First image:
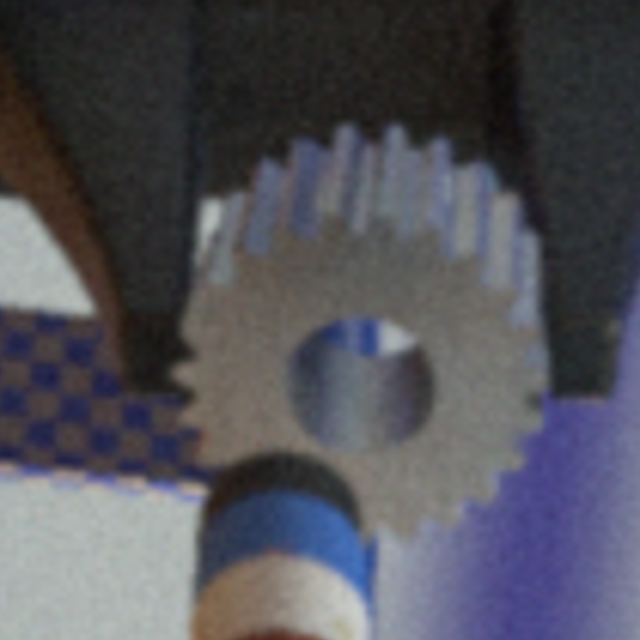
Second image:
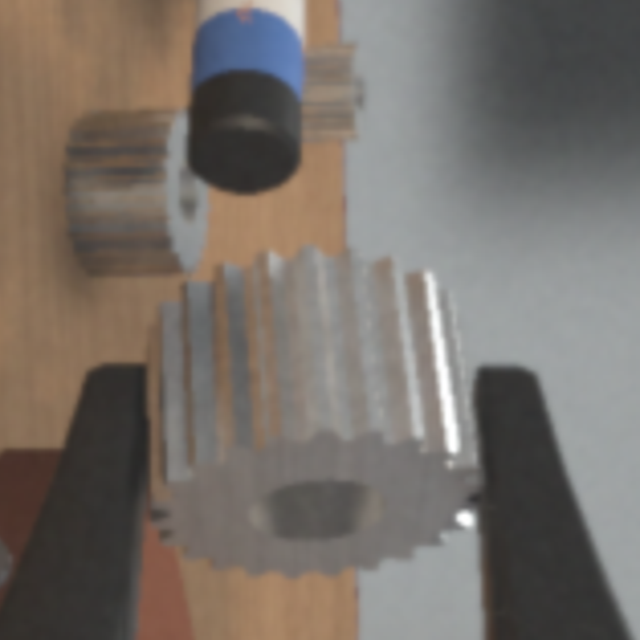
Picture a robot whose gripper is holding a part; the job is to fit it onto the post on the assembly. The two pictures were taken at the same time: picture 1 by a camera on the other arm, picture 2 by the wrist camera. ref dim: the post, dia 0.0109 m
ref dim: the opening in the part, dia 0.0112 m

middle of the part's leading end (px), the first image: (359, 387)
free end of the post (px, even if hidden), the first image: (279, 519)
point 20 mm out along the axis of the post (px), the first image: (280, 390)
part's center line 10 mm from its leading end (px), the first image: (367, 328)
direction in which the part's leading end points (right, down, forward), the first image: [-0.08, 0.60, -0.80]
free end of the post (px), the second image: (243, 162)
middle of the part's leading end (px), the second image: (303, 338)
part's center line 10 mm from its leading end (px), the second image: (312, 440)
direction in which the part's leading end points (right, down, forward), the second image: [-0.08, -0.87, 0.49]
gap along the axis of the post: 19.7 mm
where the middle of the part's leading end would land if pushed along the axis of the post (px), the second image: (305, 165)
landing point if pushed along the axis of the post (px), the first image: (367, 515)
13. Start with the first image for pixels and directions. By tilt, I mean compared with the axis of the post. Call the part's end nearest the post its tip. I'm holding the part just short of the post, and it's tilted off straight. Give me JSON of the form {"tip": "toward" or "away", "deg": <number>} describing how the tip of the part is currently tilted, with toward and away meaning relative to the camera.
{"tip": "away", "deg": 1.9}
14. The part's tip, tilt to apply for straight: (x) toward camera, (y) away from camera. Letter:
x
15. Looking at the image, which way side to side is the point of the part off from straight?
Left
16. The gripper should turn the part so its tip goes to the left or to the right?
So the tip goes to the right.
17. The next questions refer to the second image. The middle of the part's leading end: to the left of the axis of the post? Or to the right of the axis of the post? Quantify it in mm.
5.8 mm right
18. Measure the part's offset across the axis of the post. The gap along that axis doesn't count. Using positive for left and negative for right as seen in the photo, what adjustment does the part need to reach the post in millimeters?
+5.8 mm
